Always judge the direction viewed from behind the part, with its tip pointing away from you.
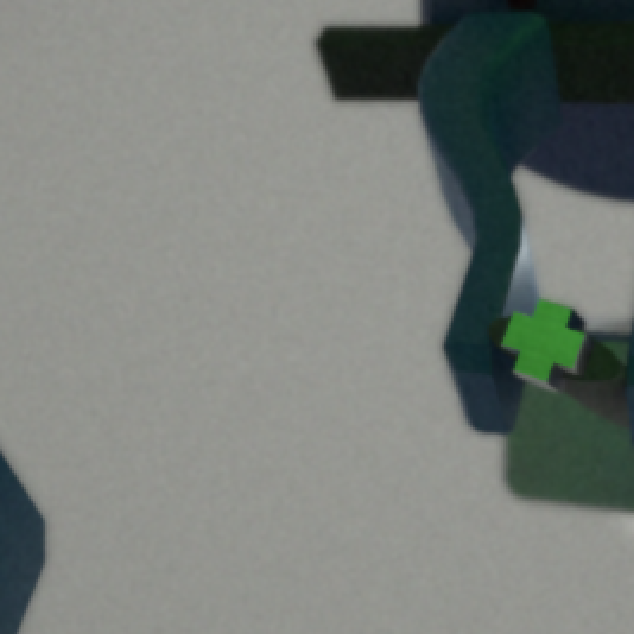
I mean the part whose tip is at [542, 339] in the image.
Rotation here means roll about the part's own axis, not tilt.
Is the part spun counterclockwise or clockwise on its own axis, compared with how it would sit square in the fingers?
Counterclockwise
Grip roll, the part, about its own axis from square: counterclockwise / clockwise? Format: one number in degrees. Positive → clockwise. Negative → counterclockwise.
-13.9
